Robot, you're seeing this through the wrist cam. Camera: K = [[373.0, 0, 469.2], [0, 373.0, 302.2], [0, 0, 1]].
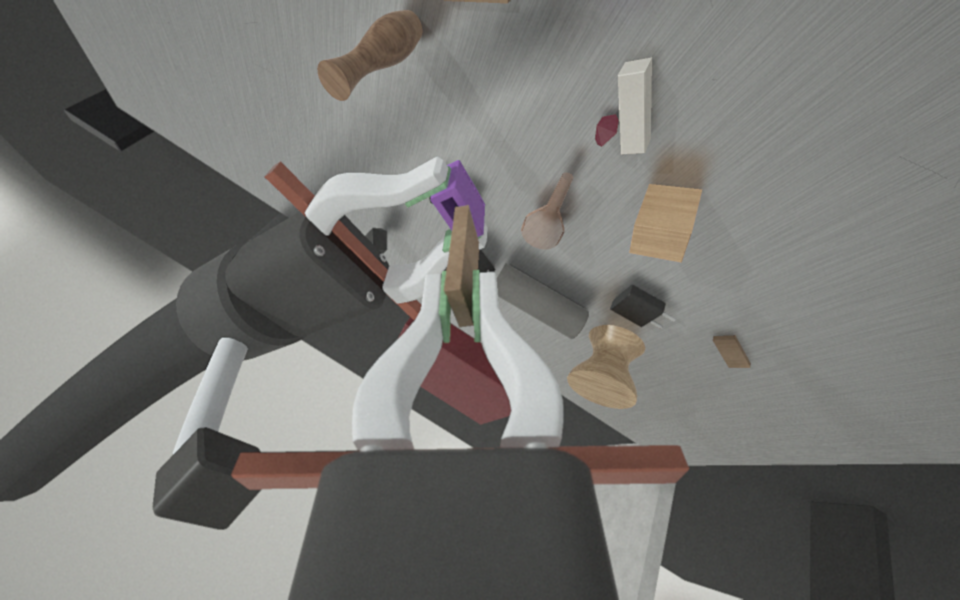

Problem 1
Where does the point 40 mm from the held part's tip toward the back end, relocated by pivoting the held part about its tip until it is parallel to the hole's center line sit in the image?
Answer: (461, 294)
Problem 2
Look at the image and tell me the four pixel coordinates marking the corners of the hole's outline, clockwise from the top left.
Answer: (440, 202), (452, 196), (475, 231), (463, 236)
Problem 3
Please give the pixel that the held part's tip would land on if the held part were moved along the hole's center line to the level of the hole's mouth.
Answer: (468, 221)
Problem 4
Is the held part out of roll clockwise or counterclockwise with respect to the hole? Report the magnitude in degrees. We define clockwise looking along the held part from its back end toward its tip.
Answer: Clockwise, 15°
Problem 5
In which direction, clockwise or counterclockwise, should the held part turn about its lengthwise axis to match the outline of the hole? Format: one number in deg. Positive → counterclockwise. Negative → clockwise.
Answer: 15
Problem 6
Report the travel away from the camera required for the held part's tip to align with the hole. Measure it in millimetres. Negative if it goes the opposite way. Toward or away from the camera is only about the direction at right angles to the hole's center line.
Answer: -1.4
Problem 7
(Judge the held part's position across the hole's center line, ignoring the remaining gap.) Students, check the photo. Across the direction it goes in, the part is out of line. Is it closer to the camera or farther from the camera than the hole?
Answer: Farther
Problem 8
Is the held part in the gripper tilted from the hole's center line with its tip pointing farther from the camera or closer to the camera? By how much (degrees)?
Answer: 0°
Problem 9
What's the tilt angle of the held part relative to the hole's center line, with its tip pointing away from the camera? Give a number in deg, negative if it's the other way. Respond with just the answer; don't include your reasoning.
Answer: 0
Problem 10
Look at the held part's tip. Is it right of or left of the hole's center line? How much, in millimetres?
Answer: Right, 4.4 mm
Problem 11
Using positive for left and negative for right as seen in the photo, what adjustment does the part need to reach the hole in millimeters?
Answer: +4.4 mm
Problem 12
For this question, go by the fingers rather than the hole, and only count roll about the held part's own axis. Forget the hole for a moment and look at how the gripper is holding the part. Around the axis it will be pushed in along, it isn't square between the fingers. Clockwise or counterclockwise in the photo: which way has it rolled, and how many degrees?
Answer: counterclockwise, 12 degrees
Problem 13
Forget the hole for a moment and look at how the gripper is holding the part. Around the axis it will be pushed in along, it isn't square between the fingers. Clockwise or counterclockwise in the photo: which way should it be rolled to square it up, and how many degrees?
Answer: clockwise, 12 degrees
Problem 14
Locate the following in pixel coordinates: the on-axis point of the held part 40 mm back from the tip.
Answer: (461, 294)
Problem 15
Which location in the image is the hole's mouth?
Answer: (458, 217)
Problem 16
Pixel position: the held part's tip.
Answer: (467, 225)
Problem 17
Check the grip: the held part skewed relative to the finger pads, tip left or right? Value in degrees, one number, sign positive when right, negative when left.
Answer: 3
